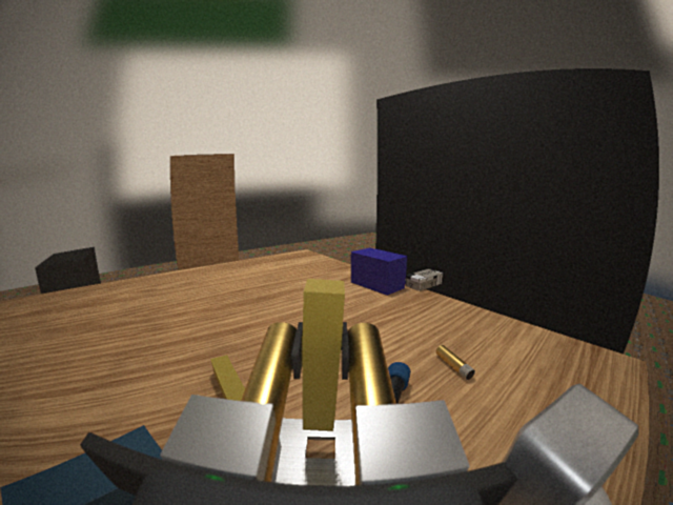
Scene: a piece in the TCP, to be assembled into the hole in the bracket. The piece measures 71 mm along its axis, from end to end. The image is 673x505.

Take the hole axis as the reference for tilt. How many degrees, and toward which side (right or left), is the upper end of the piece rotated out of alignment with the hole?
3.5° to the right
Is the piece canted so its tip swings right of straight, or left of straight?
Left
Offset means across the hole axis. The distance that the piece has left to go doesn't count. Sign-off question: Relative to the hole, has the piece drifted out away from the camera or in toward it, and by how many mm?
Out away from the camera, 4 mm
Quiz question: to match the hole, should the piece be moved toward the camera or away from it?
Toward it
